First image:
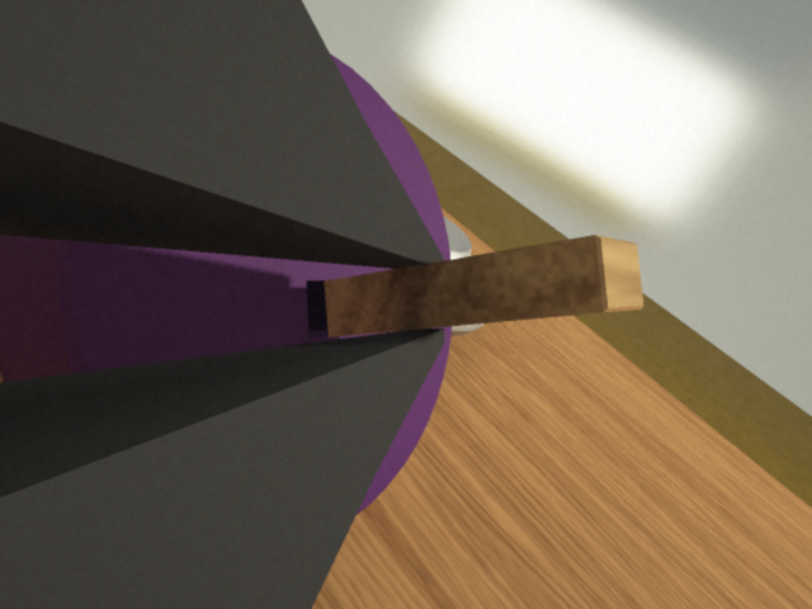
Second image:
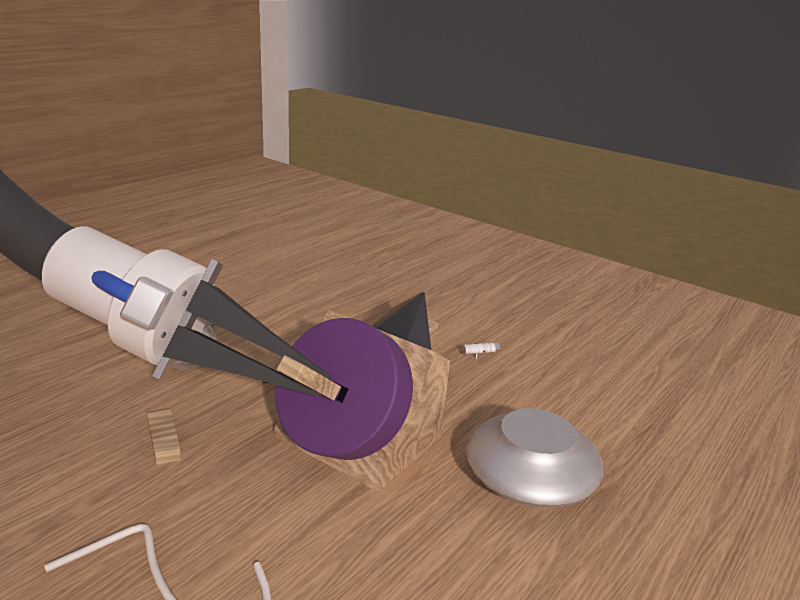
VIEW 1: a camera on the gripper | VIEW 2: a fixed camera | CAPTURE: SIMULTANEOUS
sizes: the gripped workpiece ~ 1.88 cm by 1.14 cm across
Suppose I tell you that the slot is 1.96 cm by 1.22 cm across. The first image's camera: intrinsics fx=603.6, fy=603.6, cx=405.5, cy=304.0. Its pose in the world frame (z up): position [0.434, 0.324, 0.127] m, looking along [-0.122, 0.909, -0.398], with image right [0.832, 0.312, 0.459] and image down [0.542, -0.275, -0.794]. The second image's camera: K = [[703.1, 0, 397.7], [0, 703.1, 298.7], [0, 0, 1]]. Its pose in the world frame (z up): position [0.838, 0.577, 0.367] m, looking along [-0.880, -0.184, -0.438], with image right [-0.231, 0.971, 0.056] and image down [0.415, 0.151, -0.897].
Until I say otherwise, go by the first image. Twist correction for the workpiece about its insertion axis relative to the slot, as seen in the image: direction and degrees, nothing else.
counterclockwise 2°
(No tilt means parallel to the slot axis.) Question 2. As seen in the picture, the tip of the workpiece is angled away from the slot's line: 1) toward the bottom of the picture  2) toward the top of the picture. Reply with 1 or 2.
1
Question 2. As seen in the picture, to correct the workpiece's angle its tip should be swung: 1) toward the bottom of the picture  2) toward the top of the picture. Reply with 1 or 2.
2
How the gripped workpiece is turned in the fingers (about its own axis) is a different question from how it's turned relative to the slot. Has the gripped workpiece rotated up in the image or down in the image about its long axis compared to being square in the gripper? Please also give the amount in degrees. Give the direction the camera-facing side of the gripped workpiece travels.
0°
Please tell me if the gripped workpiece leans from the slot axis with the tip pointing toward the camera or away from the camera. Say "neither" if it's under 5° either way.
neither
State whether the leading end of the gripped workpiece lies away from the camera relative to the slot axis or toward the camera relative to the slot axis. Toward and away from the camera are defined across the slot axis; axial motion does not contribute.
toward
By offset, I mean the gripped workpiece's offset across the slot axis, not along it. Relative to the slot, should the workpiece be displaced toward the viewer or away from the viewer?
Away from the viewer
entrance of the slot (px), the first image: (339, 307)
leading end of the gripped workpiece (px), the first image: (355, 308)
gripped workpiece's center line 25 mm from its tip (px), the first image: (453, 295)
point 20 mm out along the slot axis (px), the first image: (411, 306)
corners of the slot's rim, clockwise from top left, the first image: (306, 280), (366, 279), (369, 330), (308, 338)
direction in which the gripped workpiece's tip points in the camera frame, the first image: [-0.79, 0.10, 0.60]
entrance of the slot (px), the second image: (335, 391)
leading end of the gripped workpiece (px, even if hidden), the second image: (328, 388)
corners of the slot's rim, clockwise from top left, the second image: (329, 379), (348, 388), (342, 403), (322, 394)
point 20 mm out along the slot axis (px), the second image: (322, 386)
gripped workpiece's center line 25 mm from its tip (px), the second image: (312, 379)
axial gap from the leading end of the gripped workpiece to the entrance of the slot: 7.0 mm
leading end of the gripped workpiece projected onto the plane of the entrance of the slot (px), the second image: (333, 390)
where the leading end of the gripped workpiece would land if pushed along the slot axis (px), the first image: (332, 308)
